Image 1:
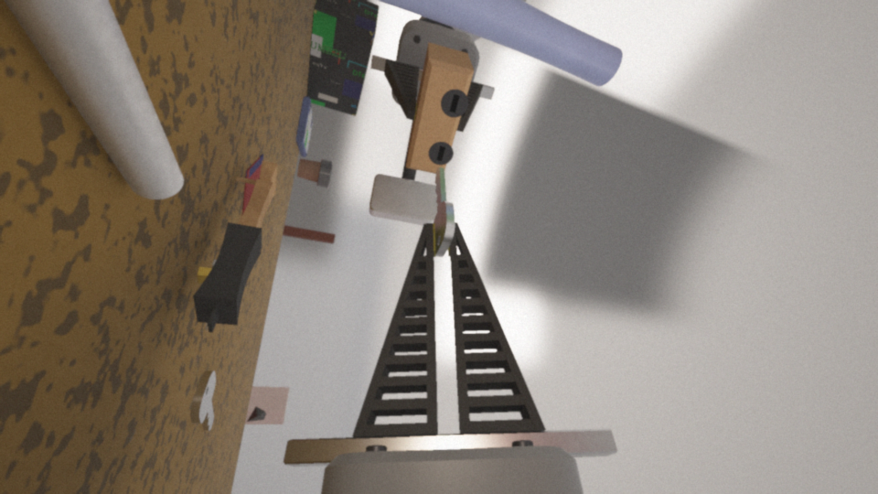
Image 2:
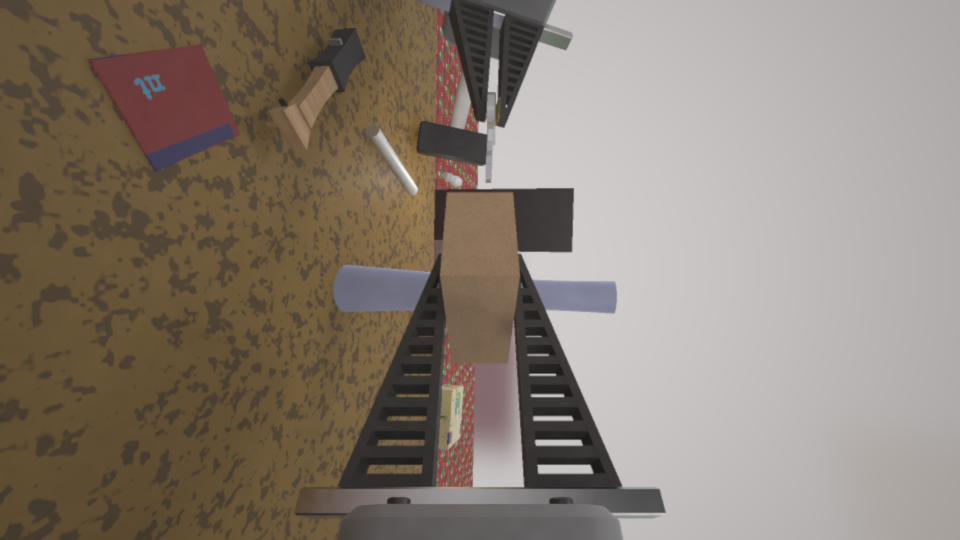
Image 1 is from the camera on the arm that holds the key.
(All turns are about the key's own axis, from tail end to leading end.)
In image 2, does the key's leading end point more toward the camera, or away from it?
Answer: Toward
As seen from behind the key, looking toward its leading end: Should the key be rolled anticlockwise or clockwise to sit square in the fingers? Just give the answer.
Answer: Anticlockwise
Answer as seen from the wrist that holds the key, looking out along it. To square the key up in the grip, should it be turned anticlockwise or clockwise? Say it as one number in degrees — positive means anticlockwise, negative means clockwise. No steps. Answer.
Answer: 19
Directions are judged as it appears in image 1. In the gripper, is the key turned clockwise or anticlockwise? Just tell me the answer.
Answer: Clockwise
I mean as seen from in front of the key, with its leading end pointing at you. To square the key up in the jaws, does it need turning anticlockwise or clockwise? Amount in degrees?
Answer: Clockwise, 19°
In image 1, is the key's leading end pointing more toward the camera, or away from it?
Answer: Away
